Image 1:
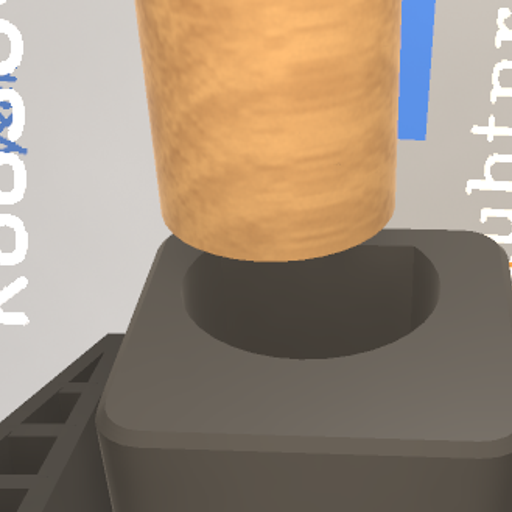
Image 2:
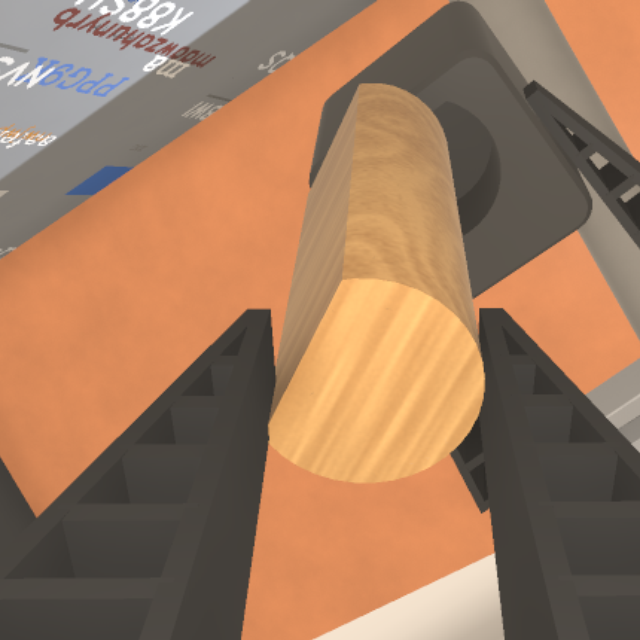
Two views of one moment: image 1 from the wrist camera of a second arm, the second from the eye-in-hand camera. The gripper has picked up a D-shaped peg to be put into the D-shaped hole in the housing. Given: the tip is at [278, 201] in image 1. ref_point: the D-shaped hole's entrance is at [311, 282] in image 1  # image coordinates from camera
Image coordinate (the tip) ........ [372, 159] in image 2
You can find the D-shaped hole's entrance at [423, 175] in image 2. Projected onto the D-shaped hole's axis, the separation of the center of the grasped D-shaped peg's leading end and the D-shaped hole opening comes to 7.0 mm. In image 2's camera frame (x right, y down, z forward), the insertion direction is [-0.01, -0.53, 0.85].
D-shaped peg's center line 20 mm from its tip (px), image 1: [273, 81]
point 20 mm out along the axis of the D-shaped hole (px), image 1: [308, 163]
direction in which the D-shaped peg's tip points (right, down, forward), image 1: [0.01, 0.79, 0.62]
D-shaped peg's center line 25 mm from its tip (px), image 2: [371, 196]
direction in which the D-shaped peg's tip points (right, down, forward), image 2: [-0.01, -0.53, 0.85]
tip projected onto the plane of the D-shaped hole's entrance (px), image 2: [372, 150]
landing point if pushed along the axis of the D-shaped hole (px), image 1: [280, 239]
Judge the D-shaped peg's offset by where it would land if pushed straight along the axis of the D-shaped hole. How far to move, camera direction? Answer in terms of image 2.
7 mm away from the camera.
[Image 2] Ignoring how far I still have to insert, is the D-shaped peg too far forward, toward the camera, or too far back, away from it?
It's too far forward.
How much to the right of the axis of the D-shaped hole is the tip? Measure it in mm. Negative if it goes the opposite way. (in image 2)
-13
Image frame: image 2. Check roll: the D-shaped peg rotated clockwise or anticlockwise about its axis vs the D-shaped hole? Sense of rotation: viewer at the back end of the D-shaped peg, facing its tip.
anticlockwise
